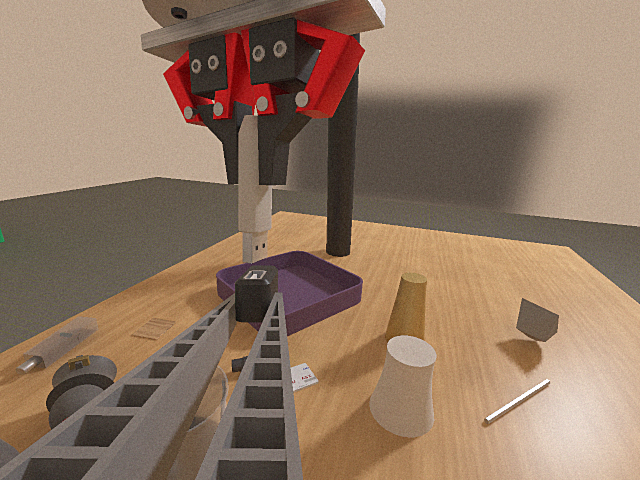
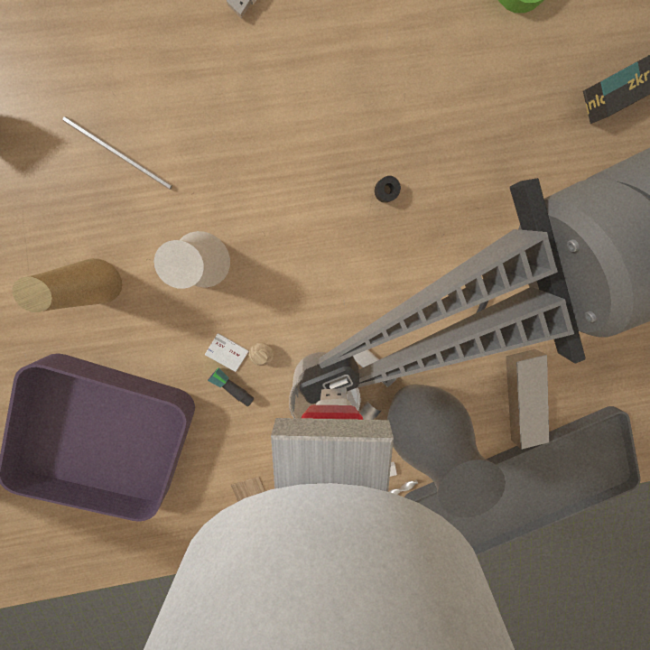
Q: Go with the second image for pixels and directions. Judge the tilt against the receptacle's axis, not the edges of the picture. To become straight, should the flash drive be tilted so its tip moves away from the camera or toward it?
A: It should be tilted so its tip moves toward the camera.

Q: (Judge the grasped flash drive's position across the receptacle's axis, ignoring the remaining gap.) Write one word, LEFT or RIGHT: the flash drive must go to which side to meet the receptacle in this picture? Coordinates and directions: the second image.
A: RIGHT

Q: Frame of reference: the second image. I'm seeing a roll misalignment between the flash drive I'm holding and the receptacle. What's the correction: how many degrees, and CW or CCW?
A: 21° CCW

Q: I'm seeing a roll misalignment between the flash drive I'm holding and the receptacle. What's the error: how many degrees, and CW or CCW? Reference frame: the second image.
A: 21° CW

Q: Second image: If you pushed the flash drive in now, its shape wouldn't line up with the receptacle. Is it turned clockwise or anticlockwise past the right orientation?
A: It's turned clockwise past it.

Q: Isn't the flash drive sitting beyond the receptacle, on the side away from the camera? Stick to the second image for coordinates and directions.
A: Yes

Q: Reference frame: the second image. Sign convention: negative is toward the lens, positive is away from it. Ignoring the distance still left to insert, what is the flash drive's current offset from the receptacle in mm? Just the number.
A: 1

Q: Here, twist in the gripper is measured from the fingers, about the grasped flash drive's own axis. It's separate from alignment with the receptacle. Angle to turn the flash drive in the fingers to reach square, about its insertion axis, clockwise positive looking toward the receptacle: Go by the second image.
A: +6°

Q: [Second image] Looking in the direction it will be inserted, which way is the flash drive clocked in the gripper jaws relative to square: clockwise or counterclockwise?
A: Counterclockwise

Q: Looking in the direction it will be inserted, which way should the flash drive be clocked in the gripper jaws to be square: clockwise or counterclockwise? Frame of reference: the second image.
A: Clockwise
